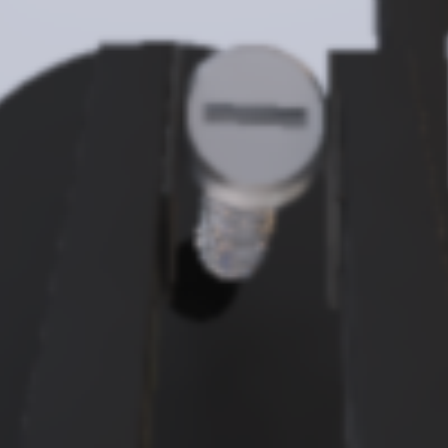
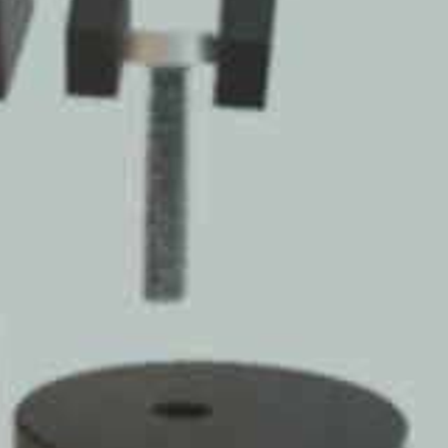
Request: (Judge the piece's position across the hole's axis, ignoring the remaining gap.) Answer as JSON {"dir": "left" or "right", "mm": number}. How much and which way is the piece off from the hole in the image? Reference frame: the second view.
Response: {"dir": "left", "mm": 2.4}
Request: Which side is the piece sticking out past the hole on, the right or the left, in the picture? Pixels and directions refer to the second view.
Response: left
